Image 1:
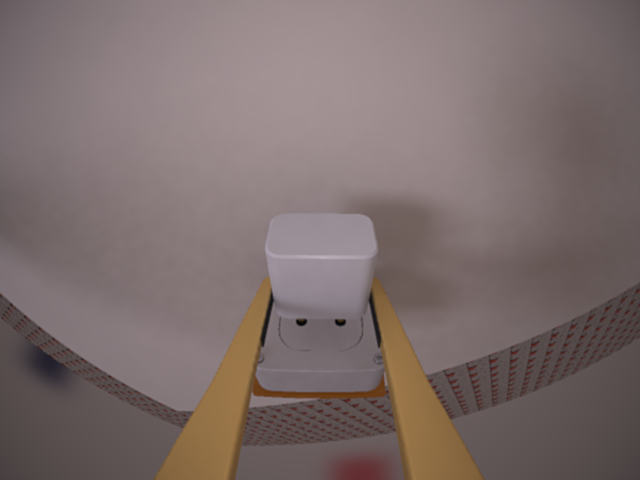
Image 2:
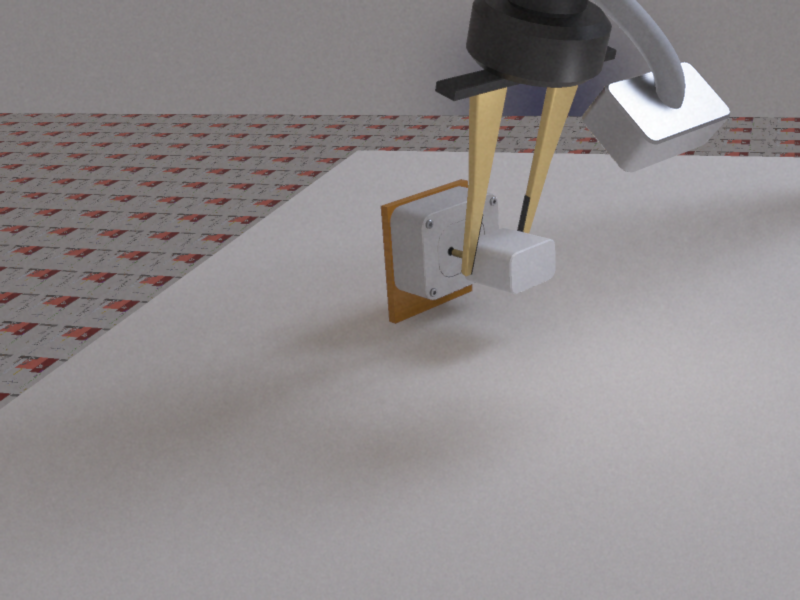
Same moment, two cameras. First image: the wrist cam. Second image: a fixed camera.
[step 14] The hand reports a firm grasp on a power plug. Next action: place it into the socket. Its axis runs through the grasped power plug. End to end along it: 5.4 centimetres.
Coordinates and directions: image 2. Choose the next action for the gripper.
It's lined up and straight, so slide it straight in.
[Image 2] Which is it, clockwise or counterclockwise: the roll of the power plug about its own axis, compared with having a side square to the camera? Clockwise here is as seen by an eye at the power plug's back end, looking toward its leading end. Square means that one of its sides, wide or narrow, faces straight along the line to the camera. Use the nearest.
counterclockwise
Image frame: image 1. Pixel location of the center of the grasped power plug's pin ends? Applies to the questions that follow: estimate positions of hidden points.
(321, 318)
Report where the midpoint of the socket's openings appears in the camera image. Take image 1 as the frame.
(320, 321)
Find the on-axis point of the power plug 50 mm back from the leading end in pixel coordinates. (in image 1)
(321, 240)
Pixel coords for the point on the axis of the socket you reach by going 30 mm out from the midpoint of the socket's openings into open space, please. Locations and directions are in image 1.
(320, 281)
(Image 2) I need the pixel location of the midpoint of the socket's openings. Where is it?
(461, 246)
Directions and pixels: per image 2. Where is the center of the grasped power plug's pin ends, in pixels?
(465, 248)
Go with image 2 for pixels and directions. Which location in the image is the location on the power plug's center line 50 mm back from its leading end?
(528, 265)
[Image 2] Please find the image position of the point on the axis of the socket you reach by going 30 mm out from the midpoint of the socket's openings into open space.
(499, 256)
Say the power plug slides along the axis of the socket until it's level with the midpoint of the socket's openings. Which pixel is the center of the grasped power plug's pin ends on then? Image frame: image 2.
(461, 247)
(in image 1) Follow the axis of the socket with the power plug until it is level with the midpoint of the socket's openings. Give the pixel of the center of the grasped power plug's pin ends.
(321, 321)
